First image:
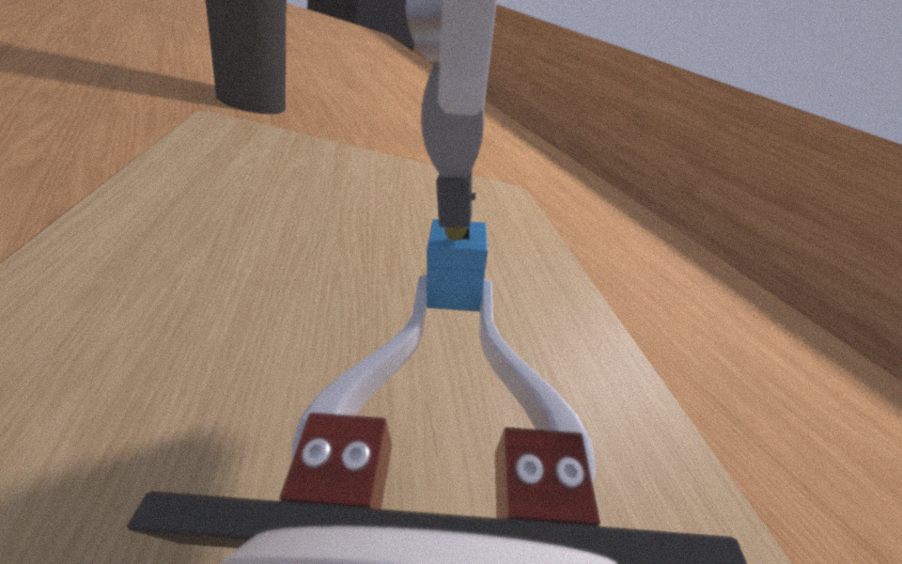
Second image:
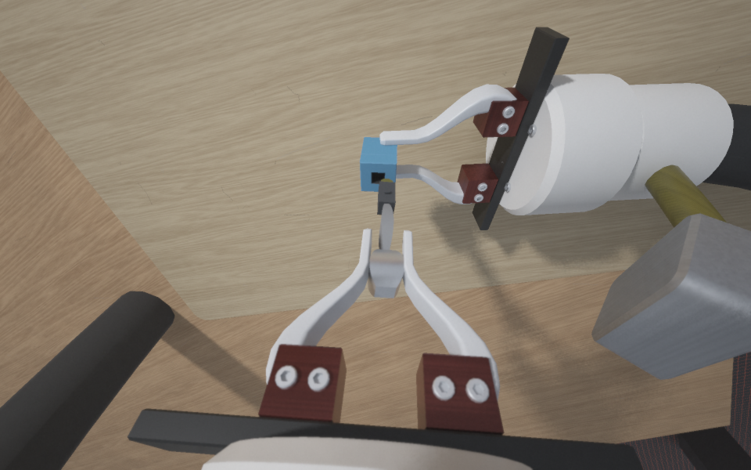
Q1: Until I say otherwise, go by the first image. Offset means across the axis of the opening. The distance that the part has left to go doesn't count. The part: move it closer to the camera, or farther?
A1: Farther
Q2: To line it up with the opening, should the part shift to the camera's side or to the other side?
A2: the other side
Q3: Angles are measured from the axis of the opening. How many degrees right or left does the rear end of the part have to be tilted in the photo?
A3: 5° right.
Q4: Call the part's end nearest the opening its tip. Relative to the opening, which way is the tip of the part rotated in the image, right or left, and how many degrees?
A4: Right, 5 degrees
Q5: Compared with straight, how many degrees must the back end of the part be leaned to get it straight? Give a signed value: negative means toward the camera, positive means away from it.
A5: +2°
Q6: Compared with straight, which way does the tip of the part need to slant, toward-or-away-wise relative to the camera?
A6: Toward the camera
